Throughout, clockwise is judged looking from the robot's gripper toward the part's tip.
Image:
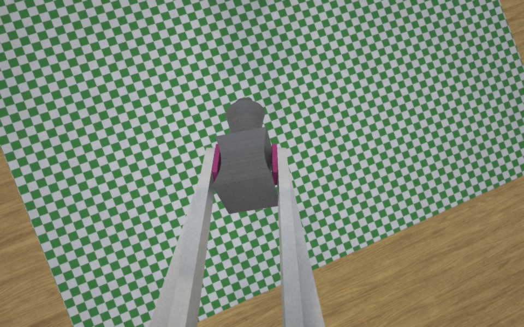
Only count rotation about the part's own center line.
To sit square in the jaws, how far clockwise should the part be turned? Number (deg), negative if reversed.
11
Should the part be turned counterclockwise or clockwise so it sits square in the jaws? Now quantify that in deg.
Clockwise, 11°
